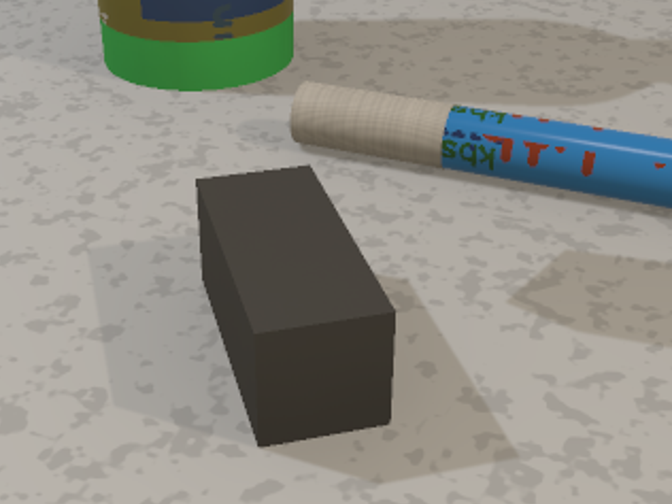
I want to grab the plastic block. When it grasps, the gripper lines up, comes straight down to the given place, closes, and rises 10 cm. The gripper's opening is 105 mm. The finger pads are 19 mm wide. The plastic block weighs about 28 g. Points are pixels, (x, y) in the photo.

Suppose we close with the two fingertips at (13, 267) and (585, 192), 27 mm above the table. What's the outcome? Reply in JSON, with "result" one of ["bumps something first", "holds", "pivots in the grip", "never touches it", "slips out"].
{"result": "never touches it"}
